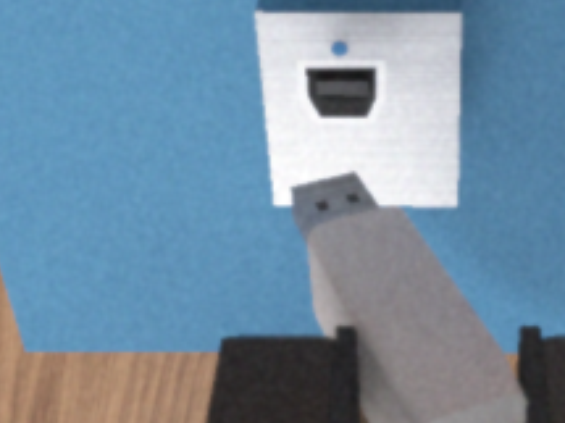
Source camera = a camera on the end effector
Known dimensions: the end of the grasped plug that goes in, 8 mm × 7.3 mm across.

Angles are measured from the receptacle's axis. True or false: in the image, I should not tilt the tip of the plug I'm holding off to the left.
True
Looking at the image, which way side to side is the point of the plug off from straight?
Left
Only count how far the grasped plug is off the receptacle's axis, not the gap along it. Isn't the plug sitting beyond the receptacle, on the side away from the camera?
Yes
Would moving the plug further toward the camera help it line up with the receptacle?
Yes
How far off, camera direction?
6 mm too far from the camera.
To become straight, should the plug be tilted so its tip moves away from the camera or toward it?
It should be tilted so its tip moves toward the camera.
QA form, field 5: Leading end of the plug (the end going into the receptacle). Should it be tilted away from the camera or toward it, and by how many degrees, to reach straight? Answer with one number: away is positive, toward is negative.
-14°
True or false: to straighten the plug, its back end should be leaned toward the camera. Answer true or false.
false
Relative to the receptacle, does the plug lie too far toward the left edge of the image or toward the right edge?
It lies too far toward the left edge.
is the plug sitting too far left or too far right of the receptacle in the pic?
too far left
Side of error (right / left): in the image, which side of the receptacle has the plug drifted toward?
Left
